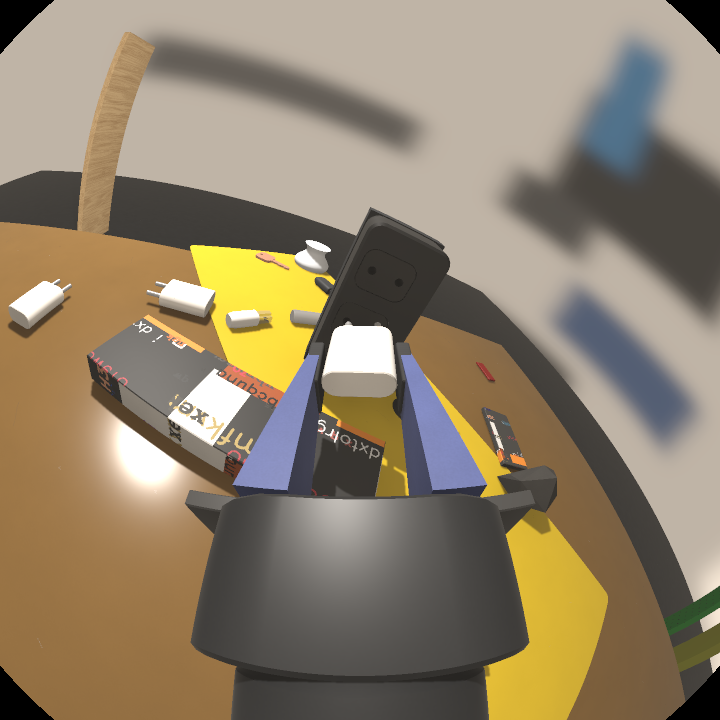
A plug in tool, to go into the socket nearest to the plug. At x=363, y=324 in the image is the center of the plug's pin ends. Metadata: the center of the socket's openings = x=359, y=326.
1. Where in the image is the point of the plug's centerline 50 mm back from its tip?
x=360, y=369

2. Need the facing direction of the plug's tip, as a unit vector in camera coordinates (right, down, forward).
[0.04, -0.56, 0.83]

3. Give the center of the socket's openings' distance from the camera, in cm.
20.2 cm

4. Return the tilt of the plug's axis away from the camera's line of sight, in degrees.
26.9°

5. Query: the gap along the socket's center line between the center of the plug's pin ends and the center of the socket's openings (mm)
8.6 mm

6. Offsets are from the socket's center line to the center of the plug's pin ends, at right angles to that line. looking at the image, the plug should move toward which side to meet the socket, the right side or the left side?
the left side

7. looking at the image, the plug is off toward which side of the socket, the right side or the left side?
the right side

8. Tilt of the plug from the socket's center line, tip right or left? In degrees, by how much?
right, 2.1°

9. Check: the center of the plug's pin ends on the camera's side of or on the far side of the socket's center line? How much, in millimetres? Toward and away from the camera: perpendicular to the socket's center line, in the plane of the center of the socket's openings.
camera's side, 6.2 mm

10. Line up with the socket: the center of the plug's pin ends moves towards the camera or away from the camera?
away

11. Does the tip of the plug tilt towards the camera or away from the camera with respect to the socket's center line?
away

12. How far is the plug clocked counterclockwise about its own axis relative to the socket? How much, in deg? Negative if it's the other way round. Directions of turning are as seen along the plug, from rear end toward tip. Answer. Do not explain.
24.7

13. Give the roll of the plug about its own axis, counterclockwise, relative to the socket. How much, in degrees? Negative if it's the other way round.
24.7
